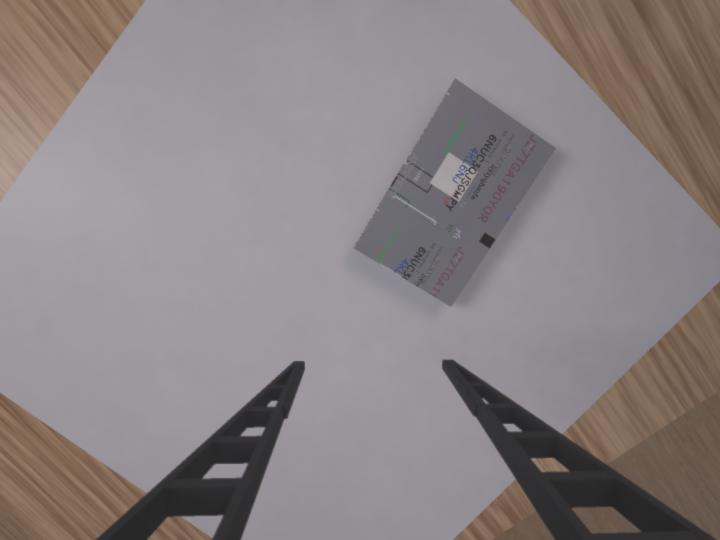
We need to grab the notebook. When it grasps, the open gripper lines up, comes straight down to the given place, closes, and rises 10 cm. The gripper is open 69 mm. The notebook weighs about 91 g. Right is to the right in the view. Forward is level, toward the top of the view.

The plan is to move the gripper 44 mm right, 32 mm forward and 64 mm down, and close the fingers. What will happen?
It slips out as the fingers close.

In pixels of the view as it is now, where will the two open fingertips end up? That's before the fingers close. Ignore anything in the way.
(380, 279) and (475, 279)

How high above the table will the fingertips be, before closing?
6 mm
